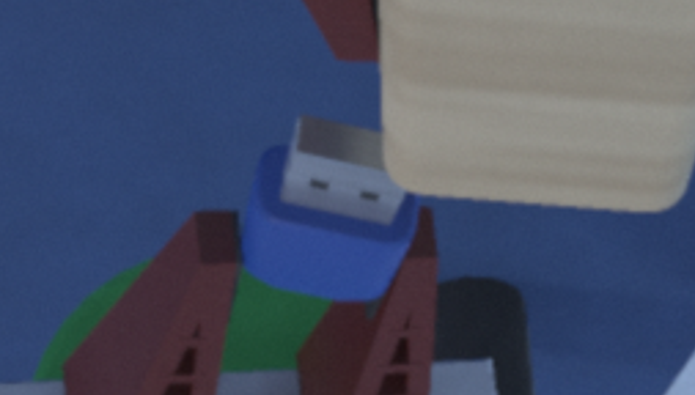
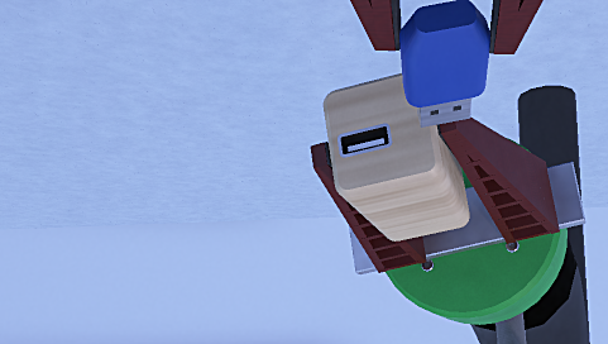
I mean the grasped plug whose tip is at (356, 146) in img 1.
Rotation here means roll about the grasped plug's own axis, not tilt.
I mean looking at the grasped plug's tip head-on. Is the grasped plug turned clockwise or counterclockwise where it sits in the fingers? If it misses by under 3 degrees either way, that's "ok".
Clockwise
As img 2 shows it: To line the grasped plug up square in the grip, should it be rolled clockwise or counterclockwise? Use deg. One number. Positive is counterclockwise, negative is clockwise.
-14
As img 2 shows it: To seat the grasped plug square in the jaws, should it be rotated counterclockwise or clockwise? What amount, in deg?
Clockwise, 14 degrees
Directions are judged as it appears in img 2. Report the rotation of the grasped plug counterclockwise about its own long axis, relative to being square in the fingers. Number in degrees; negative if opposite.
14
